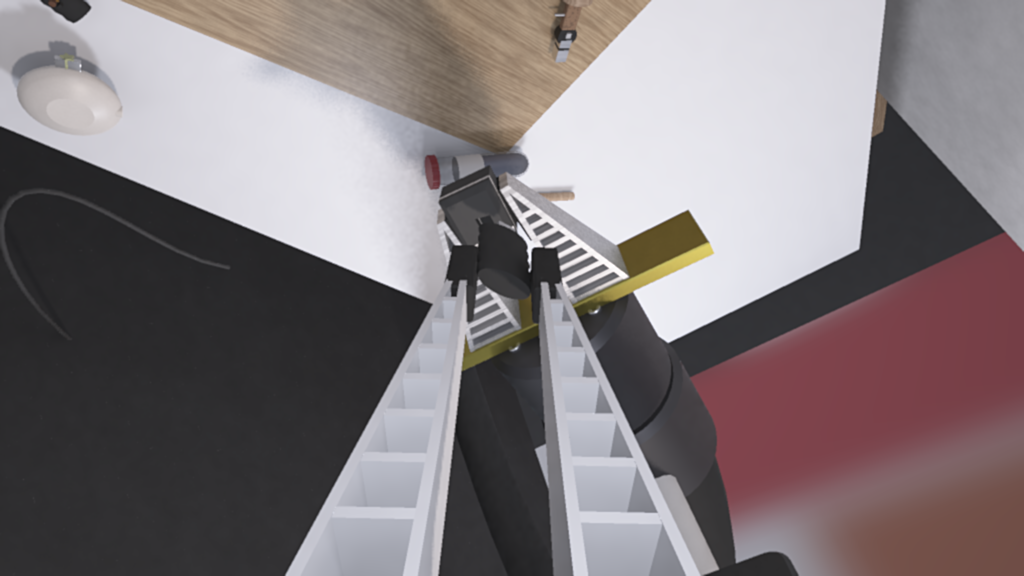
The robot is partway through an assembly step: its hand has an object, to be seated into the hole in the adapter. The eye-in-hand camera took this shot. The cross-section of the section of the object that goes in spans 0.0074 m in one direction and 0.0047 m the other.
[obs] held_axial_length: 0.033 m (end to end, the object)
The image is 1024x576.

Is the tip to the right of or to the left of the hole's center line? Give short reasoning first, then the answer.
Tip at (503, 228), hole at (487, 226)
Gap along the axis ≈ 7.6 mm
Pushed straight in, it lands at (503, 218)
Its miss has a component of 15.7 px to the right
Scale that way ≈ 3.07 px/mm
Offset = 15.7 / 3.07 = 5.1 mm
Final answer: Right
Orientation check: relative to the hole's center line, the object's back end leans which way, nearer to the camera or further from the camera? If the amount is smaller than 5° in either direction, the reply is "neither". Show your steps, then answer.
If it were straight, the object would be seen about 25° from end-on
It's seen about 27° from end-on
Its back end leans 27 - 25 = 2° further from the camera, so its tip points nearer to the camera
Final answer: neither
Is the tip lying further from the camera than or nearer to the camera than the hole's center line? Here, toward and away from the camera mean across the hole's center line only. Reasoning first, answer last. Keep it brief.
Tip at (503, 228), hole at (487, 226)
Gap along the axis ≈ 7.6 mm
Pushed straight in, it lands at (503, 218)
Its miss has a component of 8.4 px nearer to the camera
Scale that way ≈ 2.81 px/mm
Offset = 8.4 / 2.81 = 3.0 mm
Final answer: Nearer
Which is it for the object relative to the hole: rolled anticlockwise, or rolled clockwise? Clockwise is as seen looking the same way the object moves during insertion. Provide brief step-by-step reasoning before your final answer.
Across its tip, its midline runs from (496, 224) to (510, 231)
Matched to the hole, that would run from (499, 221) to (506, 234)
So it's rolled about 34° anticlockwise
Final answer: Anticlockwise
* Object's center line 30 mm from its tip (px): (504, 279)
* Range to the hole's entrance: 18.1 cm
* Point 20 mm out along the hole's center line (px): (485, 254)
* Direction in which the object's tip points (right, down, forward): [-0.02, -0.54, 0.84]
